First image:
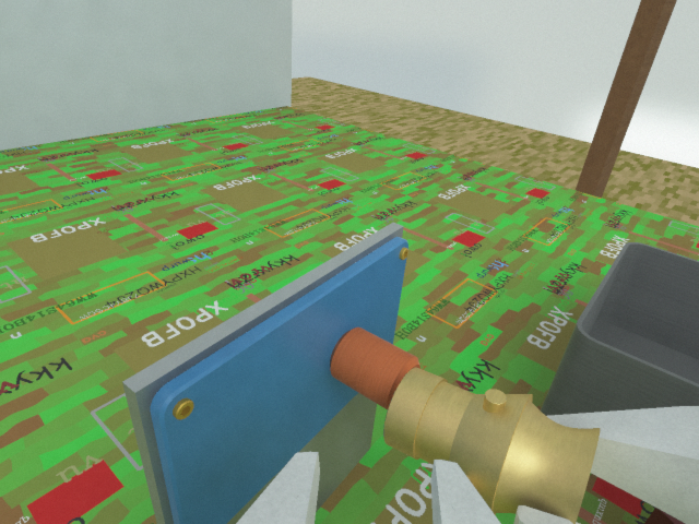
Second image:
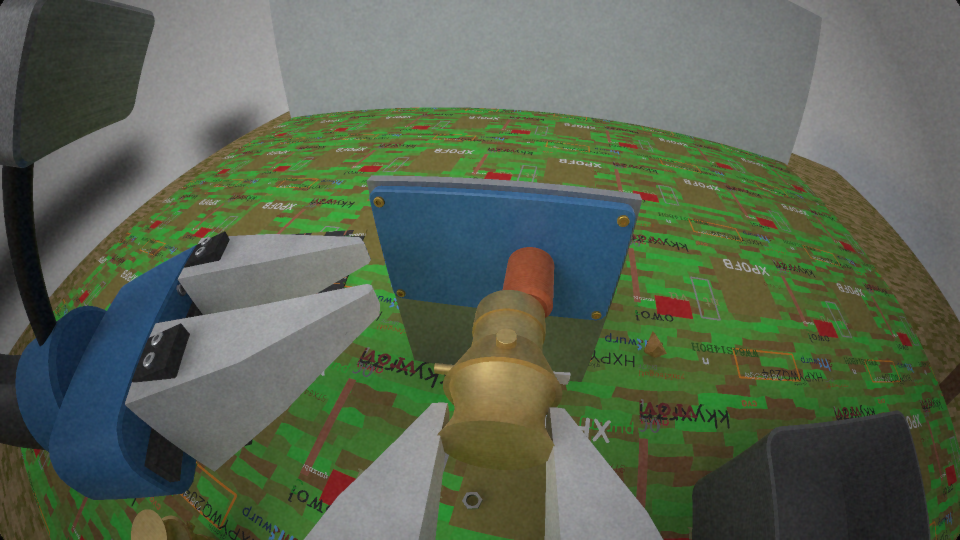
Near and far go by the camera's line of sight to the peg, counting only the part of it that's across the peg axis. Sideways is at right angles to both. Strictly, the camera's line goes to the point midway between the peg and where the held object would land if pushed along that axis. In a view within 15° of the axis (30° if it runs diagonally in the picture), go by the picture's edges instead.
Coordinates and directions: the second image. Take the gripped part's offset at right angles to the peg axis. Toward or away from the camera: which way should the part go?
Toward the camera
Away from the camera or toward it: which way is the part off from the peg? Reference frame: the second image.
away
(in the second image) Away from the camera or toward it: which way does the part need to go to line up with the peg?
toward
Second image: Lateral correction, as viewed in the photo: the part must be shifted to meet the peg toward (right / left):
Right
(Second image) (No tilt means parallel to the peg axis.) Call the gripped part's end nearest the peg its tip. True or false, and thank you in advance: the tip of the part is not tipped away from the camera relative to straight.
False
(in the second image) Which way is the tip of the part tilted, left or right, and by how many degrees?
Left, 3 degrees
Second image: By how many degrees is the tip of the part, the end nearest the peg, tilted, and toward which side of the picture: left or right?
3° to the left
